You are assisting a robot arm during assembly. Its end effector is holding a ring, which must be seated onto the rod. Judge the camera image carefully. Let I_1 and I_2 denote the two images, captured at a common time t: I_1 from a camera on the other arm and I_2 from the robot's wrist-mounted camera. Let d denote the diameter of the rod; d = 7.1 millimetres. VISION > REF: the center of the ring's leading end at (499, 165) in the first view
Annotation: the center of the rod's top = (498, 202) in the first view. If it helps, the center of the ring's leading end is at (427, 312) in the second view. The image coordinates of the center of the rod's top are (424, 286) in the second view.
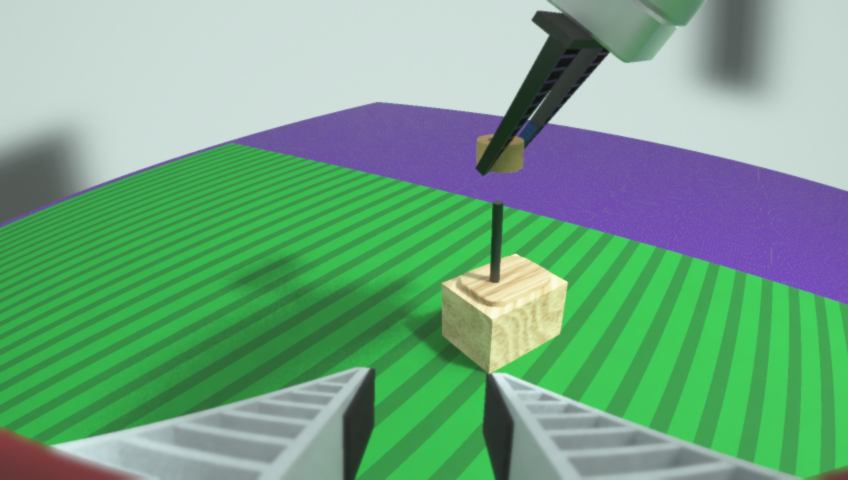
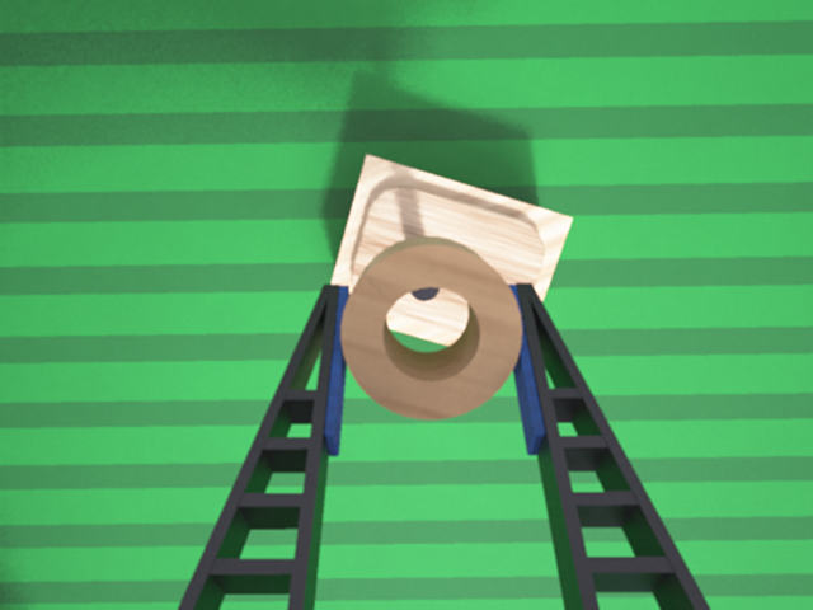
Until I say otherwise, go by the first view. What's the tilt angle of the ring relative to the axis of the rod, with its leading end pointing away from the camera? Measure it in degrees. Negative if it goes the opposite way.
0
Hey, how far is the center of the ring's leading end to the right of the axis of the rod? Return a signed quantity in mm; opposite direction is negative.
0.4
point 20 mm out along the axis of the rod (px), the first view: (498, 172)
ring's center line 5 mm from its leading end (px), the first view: (500, 157)
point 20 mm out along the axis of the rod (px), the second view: (428, 304)
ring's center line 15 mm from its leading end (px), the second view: (431, 333)
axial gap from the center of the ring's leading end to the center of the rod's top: 24.2 mm
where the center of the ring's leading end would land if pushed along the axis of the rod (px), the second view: (423, 289)
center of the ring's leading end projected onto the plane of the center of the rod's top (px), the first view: (498, 202)
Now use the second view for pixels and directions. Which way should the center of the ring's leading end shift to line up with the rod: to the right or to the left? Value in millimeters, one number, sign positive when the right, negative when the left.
0.3
